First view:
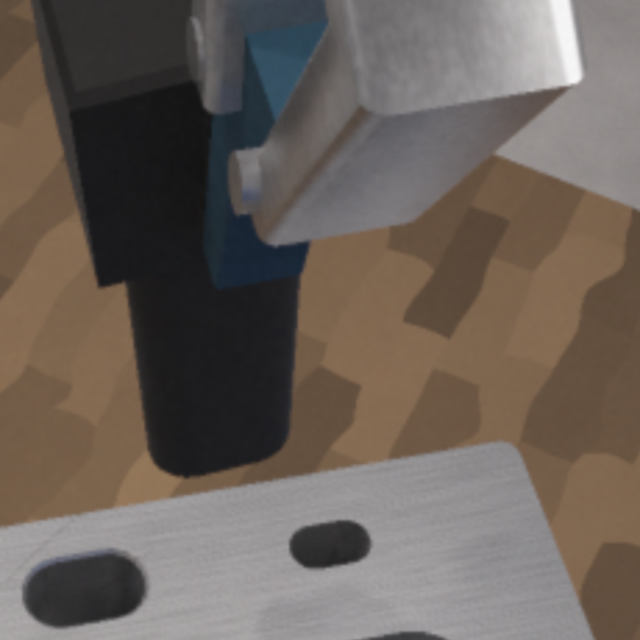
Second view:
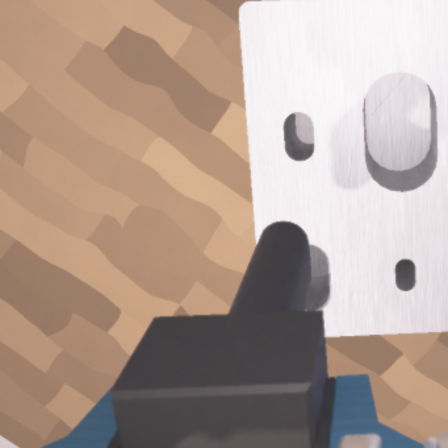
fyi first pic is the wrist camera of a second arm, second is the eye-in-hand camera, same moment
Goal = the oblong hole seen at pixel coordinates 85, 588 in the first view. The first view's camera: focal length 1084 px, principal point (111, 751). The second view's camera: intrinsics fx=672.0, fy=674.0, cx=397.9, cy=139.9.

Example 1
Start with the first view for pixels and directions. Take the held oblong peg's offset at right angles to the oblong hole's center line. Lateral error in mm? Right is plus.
22.4 mm

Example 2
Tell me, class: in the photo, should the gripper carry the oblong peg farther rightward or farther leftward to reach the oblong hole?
It should carry it farther leftward.

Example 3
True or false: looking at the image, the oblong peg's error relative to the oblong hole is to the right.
True

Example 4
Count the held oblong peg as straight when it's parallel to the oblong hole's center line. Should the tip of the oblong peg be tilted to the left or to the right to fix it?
The tip should be tilted to the left.

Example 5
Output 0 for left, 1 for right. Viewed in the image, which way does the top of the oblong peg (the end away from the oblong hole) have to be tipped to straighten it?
1

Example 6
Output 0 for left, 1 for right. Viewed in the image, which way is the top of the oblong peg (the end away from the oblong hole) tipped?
0

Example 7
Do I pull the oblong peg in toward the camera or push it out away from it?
Pull it in toward the camera, 6.7 mm.

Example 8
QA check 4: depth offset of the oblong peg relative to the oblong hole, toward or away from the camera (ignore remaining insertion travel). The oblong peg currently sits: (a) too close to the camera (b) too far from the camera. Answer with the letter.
b

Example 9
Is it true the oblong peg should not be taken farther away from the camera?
Yes
